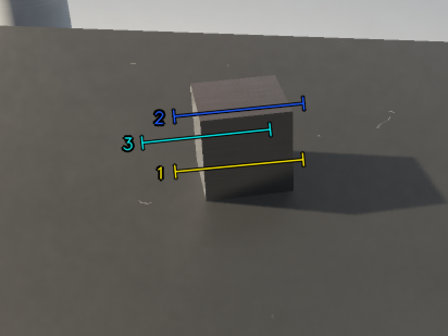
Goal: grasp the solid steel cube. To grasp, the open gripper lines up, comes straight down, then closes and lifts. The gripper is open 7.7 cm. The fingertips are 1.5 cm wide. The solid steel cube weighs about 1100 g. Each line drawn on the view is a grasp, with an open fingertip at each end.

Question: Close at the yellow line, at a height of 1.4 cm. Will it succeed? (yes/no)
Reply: yes
